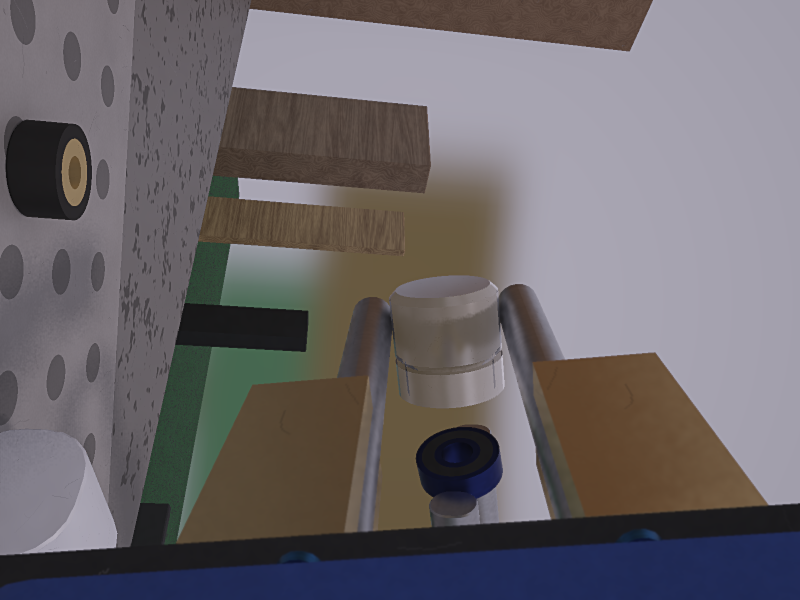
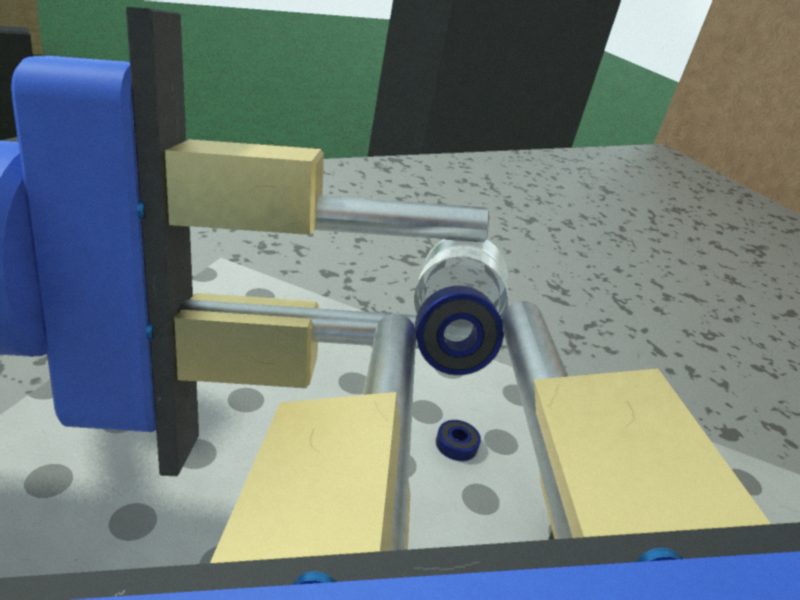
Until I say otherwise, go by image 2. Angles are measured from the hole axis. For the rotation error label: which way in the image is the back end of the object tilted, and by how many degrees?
Right, 10°

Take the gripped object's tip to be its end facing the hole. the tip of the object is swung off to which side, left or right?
left

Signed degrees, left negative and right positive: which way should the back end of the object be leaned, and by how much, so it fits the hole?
-10°

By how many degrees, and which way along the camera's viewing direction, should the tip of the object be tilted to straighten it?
5° toward the camera

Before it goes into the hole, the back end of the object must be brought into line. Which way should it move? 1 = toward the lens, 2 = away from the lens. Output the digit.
2
